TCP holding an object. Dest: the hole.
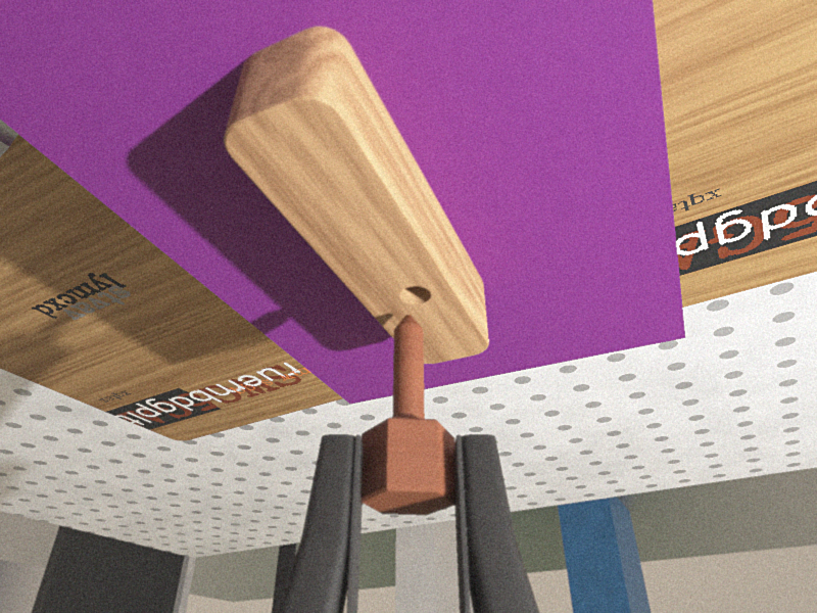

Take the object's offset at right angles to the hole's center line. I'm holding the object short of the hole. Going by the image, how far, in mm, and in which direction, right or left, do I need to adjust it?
1.6 mm, right
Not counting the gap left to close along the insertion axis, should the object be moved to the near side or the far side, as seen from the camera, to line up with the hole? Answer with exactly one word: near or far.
near
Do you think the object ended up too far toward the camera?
No
